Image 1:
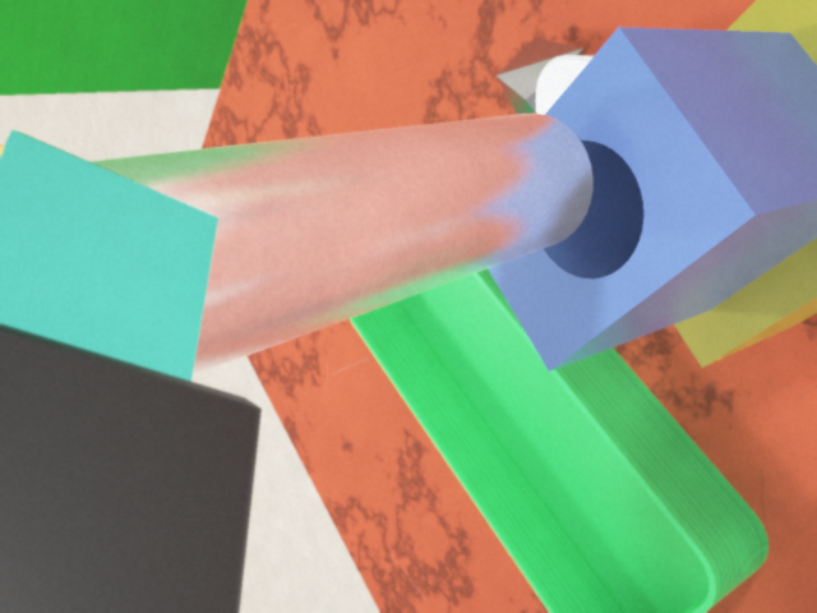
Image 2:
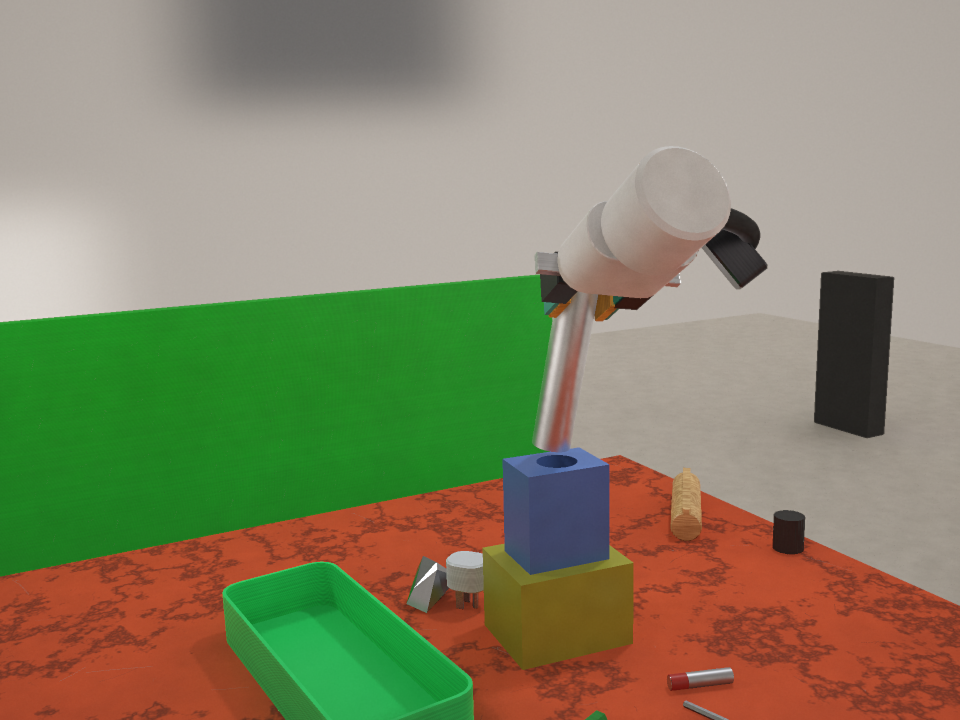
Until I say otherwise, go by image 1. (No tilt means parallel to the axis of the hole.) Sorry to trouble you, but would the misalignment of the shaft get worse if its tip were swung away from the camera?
Yes

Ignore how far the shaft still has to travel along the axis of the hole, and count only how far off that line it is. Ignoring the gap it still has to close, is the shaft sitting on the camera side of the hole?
No

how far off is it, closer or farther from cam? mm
farther, 4.6 mm

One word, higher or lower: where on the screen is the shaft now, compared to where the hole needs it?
higher

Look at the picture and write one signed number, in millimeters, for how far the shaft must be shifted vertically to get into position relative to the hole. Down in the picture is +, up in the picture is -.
+8.0 mm

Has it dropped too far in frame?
No

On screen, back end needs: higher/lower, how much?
Higher, 2.8°

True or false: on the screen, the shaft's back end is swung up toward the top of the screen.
False
